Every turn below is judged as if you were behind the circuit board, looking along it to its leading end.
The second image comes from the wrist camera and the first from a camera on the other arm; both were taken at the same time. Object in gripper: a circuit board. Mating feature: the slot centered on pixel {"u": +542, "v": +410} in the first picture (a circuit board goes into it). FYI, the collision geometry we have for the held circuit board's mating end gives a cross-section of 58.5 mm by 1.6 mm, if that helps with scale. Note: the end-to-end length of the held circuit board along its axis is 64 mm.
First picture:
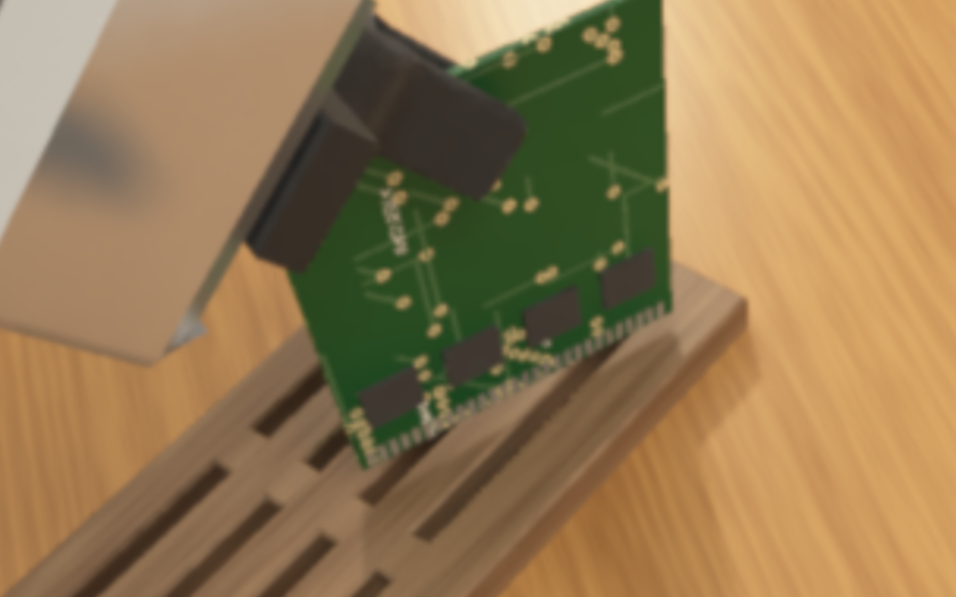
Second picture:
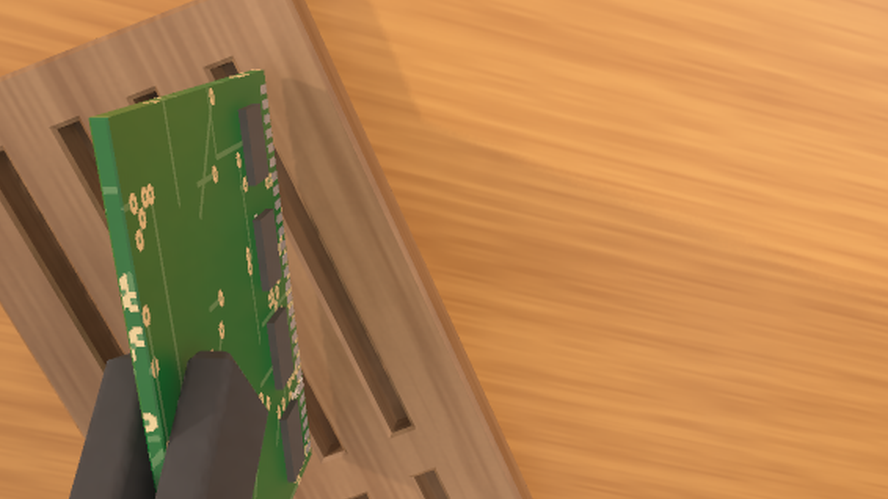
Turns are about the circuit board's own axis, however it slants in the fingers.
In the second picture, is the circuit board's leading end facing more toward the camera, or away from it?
away
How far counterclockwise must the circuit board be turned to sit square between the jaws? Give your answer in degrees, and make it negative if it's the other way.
-0.2
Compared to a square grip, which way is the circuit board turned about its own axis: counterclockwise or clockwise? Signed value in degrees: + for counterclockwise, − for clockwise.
0.2
